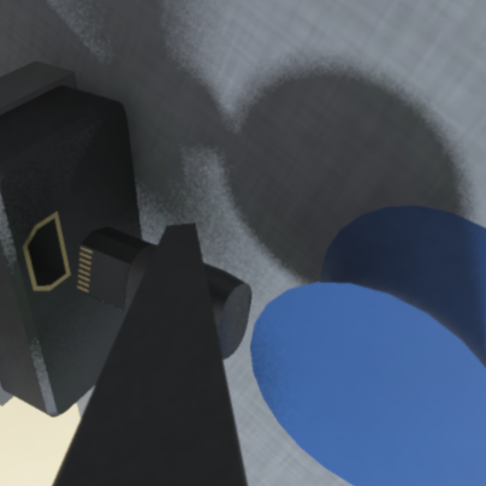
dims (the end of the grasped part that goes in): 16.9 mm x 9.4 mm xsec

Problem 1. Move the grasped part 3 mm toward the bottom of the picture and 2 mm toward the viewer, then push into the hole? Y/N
No. Twist the grasped part 18.4° anticlockwise, as seen from its rear end. Then make that move, and guide it straight in.
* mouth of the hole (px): (46, 256)
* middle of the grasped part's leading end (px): (91, 262)
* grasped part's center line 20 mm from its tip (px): (155, 288)
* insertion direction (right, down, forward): [-0.84, -0.32, 0.43]
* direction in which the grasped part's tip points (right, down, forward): [-0.84, -0.32, 0.43]
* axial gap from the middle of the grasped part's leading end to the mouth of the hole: 12 mm
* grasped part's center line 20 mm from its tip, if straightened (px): (155, 288)
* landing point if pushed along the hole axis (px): (56, 247)
